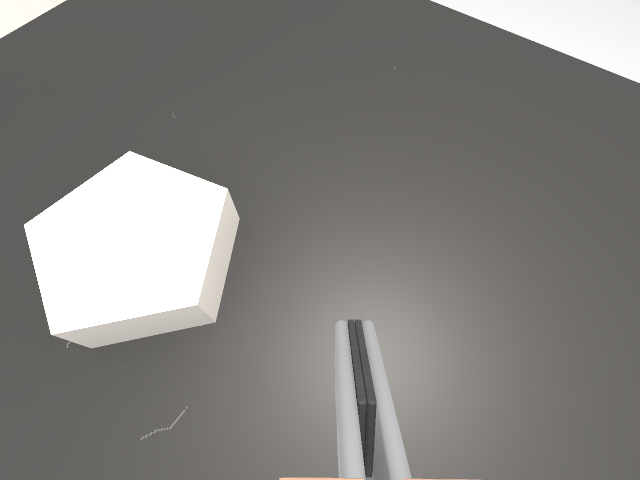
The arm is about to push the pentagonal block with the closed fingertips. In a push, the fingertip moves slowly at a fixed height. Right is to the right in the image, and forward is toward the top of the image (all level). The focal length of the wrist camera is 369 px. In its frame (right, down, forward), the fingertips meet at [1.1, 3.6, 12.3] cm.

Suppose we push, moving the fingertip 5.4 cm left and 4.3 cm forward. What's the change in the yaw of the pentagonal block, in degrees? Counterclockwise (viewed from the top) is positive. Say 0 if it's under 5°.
6

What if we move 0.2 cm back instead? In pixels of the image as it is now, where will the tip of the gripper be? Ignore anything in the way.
[353, 356]

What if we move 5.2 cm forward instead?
[348, 213]
